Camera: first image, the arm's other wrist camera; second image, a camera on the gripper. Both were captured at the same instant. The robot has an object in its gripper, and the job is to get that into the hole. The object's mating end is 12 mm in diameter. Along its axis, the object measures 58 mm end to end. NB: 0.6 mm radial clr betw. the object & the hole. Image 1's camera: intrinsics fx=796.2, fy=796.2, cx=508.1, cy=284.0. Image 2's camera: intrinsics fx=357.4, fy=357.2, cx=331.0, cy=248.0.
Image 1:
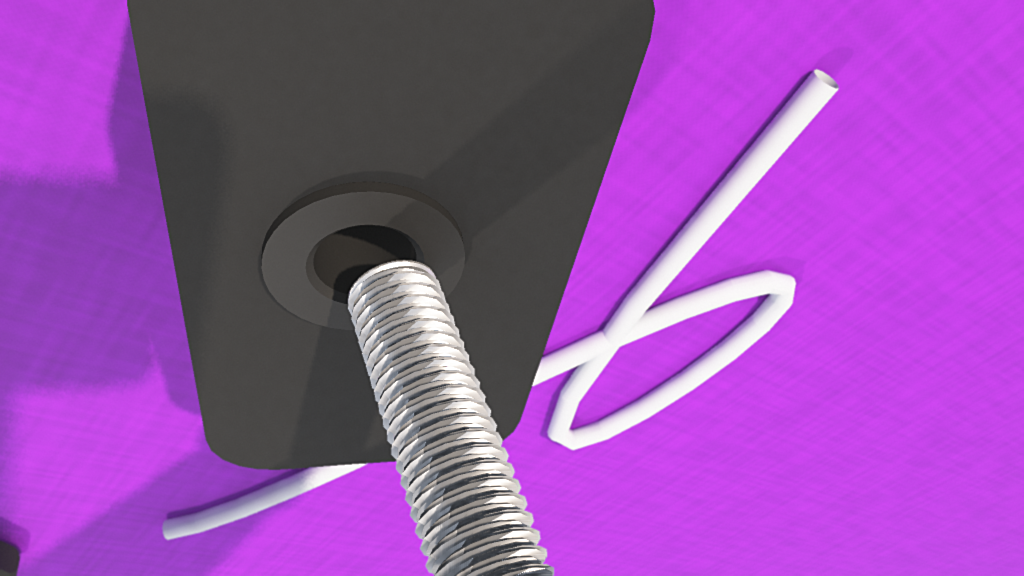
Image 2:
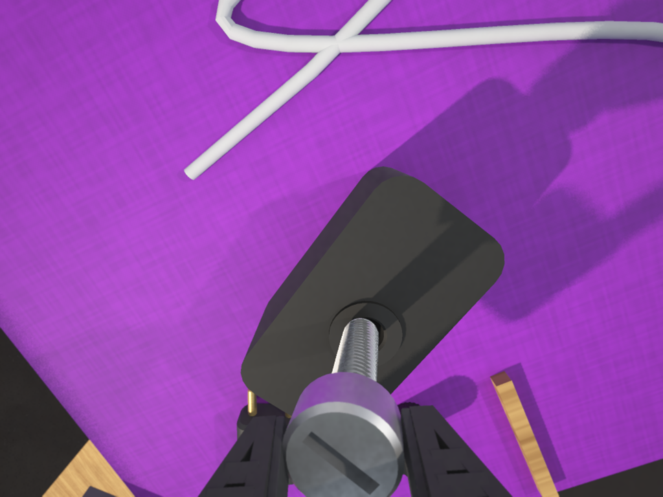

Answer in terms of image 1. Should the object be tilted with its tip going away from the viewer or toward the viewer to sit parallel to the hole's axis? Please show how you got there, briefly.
If it were straight, the object would be seen about 49° from end-on
It's seen about 51° from end-on
Its back end leans 51 - 49 = 2° away from the viewer, so its tip points toward the viewer
Answer: Away
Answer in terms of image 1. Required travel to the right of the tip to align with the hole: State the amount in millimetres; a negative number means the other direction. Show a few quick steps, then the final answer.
Tip at (392, 290), hole at (366, 267)
Gap along the axis ≈ 3.0 mm
Pushed straight in, it lands at (390, 272)
Its miss has a component of 23.3 px to the right
Scale that way ≈ 7.84 px/mm
Offset = 23.3 / 7.84 = 3.0 mm
Answer: -3.0
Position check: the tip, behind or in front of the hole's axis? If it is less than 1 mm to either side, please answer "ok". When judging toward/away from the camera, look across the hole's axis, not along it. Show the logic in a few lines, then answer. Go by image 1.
Image 1: tip at (392, 290), hole at (366, 267)
Image 2: tip at (361, 333), hole at (365, 336)
Let g be the gap along the axis, d the offset away from image 1's camera, and s the offset to the right in image 1
s ≈ 3.0 mm
In image 1 it looks 3.2 mm out along the axis: 0.73 g + 0.69 d - 0.01 s = 3.2
In image 2 it looks -1.1 mm out along the axis: 0.51 g - 0.67 d - 0.54 s = -1.1
Solving: g = 3.0 mm, d = 1.5 mm
Answer: Behind
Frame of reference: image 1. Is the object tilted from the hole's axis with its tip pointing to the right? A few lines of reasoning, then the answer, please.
Tip at (392, 290)
30 mm back along its center line: (465, 498)
If it were straight, that would be at (416, 506)
The difference has a component of 49.6 px to the right
At about 9.63 px/mm, that's 49.6 / 9.63 = 5.2 mm
Its back end leans asin(5.2 / 30) = 10° that way, so its tip points to the left
Answer: No
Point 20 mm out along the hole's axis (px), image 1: (377, 396)
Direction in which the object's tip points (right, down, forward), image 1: [-0.34, -0.73, 0.59]
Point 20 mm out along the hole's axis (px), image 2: (371, 371)
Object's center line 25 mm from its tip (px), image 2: (355, 371)
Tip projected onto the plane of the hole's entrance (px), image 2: (360, 329)
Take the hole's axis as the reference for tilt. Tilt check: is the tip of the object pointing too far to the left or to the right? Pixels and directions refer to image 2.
right
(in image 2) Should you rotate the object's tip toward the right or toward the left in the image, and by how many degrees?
Toward the left, 7°
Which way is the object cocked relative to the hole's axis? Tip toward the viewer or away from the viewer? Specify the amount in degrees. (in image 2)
7° away
